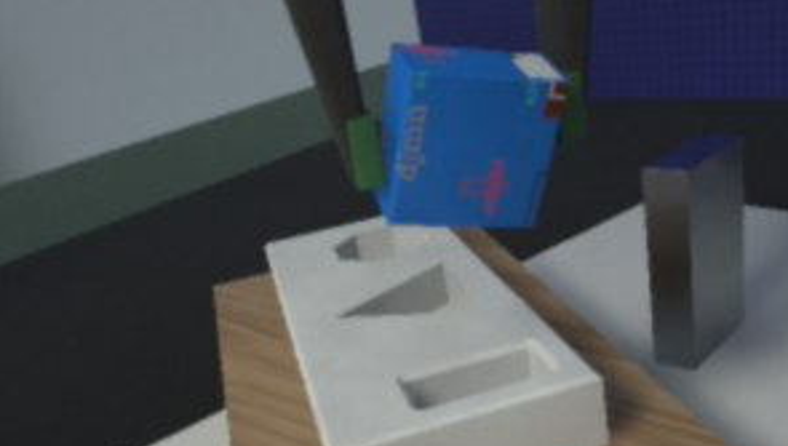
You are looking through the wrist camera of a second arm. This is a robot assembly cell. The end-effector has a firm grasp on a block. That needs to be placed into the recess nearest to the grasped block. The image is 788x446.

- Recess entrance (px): (477, 372)
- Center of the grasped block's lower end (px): (453, 208)
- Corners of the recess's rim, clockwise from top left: (401, 377), (530, 341), (555, 368), (417, 407)
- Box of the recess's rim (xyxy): [401, 341, 555, 407]
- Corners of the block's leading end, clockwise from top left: (371, 190), (512, 193), (535, 227), (387, 226)
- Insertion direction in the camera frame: [0.15, 0.89, 0.44]
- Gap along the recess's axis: 51.7 mm
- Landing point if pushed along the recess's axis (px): (480, 371)
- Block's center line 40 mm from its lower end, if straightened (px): (429, 60)
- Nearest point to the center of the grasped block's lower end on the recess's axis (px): (449, 210)
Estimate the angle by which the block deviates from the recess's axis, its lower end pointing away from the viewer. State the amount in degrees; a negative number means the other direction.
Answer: 11
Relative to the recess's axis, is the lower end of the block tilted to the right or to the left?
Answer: Left
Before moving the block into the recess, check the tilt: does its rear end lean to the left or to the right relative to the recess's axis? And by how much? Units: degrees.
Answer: Right, 18 degrees
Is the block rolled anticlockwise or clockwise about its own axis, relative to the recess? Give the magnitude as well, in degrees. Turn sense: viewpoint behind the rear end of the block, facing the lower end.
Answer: 0 degrees
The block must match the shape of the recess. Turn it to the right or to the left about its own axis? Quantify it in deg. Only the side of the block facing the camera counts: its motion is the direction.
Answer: 0 degrees
